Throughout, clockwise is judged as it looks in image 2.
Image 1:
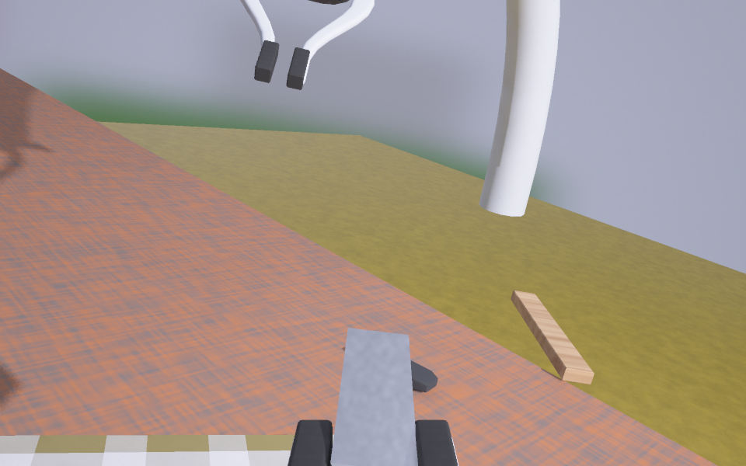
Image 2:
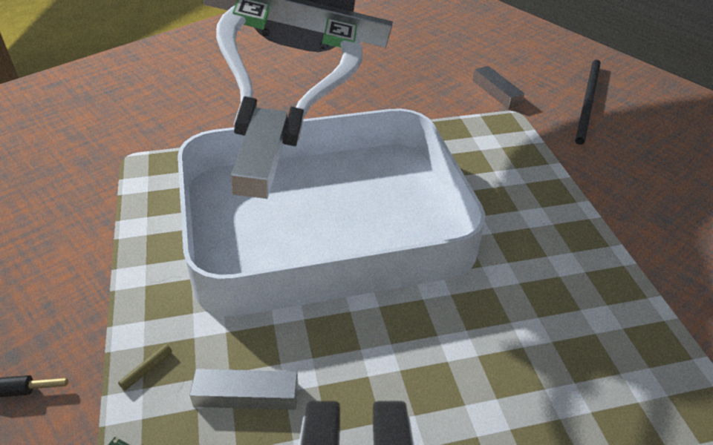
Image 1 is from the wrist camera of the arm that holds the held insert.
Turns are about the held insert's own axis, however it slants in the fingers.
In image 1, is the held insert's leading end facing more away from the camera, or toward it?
Away

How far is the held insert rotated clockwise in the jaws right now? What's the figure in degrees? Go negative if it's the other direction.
-7

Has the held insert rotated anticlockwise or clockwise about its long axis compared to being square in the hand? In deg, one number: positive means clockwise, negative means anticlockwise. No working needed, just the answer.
-7
